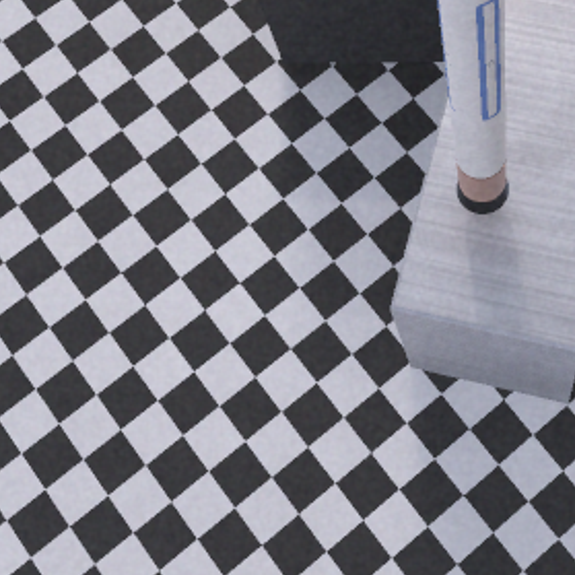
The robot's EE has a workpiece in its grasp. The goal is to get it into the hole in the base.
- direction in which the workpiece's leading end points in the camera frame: [0.03, 0.40, 0.92]
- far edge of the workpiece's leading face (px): [481, 163]
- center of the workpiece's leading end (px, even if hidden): [482, 180]
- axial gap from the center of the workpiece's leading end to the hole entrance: 8 mm
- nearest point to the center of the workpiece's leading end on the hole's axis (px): [481, 175]
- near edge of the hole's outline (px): [484, 214]
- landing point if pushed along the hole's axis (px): [483, 194]
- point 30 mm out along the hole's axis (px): [479, 132]
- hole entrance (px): [482, 188]
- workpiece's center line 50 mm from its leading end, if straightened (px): [475, 72]
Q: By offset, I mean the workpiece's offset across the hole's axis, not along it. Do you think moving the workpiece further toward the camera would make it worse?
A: Yes
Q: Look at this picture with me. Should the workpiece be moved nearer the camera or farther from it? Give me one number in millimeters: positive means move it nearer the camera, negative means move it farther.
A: -1 mm
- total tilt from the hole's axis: 0.3°
